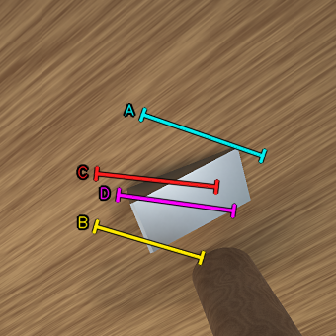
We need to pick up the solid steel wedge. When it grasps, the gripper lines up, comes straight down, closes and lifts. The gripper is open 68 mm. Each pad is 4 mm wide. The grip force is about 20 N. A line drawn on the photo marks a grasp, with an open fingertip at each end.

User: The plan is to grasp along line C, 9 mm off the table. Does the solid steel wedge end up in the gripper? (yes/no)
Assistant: no
